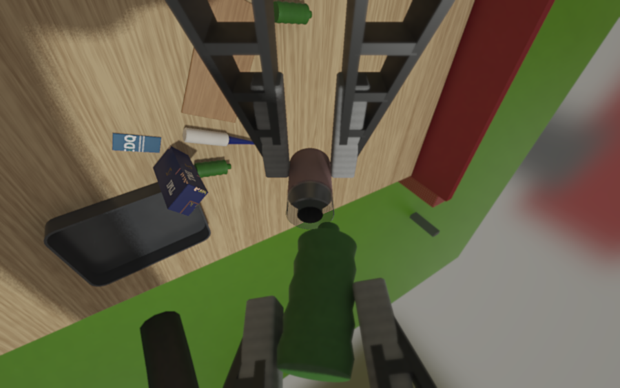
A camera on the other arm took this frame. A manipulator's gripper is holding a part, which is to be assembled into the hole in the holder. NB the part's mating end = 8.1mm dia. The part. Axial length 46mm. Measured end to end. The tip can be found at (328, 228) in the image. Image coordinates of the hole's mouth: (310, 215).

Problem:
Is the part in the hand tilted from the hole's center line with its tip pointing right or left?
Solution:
right
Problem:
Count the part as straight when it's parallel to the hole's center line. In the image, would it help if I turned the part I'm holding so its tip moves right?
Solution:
No
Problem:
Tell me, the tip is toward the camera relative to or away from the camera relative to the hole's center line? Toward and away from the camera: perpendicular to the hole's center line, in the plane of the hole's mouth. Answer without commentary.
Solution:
away
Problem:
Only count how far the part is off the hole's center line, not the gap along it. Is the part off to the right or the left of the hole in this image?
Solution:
The right
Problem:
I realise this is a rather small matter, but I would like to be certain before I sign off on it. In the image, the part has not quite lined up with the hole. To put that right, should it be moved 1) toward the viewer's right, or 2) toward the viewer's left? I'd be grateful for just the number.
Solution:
2
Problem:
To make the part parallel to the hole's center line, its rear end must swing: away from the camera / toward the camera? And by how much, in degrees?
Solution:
toward, 1°
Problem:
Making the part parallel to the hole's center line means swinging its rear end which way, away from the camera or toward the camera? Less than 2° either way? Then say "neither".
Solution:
neither
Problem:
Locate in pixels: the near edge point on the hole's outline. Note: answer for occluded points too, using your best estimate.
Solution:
(309, 206)
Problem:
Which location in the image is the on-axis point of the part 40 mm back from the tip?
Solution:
(315, 348)
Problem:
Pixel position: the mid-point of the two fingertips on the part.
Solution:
(316, 295)
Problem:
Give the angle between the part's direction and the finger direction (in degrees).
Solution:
11°
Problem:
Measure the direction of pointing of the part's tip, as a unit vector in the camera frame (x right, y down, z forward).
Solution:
[0.13, -0.73, 0.67]
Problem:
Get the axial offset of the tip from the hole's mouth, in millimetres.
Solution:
2.5 mm
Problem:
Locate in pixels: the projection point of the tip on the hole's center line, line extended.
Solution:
(310, 220)
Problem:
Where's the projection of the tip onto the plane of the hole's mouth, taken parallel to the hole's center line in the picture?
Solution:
(328, 222)
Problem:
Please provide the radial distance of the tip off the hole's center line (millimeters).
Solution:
8.2 mm
